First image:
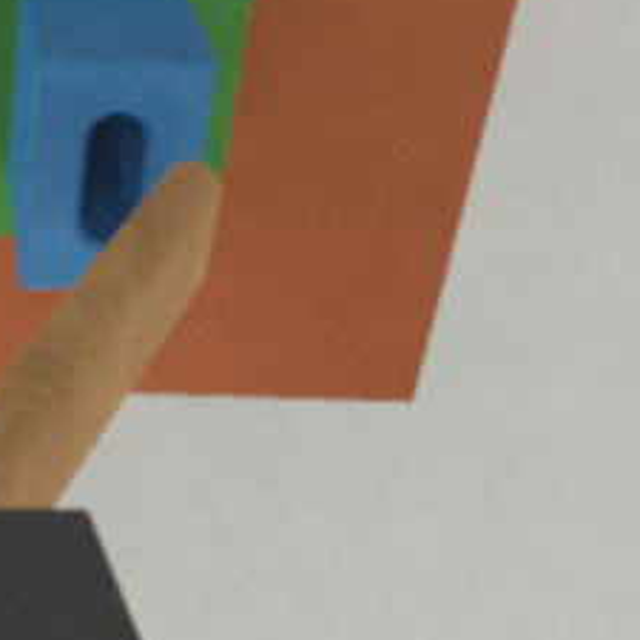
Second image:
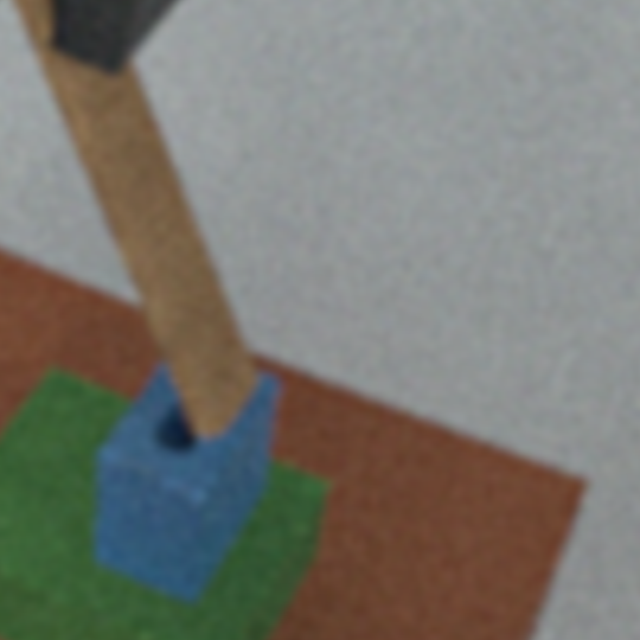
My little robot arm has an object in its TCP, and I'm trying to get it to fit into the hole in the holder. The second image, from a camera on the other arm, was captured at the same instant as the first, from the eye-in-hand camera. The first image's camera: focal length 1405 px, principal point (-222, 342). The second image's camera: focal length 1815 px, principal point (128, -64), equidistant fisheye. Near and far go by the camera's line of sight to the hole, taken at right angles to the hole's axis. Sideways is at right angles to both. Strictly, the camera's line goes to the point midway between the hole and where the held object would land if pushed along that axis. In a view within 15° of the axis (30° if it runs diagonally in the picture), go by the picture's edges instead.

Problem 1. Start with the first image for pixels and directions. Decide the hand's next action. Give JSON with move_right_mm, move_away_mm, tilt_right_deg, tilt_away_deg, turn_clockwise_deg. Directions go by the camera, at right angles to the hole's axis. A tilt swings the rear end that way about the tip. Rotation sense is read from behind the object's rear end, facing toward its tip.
{"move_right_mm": -5.0, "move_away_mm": -3.1, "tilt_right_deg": 22, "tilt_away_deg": 10, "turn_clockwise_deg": -2}
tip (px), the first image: (183, 228)
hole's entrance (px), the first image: (113, 182)
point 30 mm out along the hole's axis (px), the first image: (154, 348)
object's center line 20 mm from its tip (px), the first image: (113, 325)
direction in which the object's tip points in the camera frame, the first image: [0.50, -0.45, 0.74]
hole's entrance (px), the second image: (191, 414)
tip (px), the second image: (227, 403)
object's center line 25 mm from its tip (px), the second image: (168, 261)
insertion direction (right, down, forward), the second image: [-0.03, 0.81, 0.59]
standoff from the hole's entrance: 7 mm
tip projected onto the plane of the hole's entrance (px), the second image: (223, 435)
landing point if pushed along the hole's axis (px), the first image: (172, 194)
